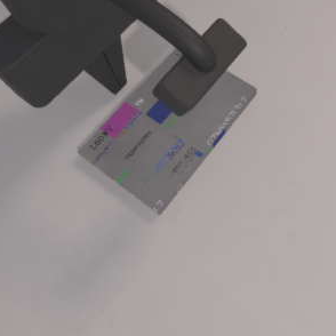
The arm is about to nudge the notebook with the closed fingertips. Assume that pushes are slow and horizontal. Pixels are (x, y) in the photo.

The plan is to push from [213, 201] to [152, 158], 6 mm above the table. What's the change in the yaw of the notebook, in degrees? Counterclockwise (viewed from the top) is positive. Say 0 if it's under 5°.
-18
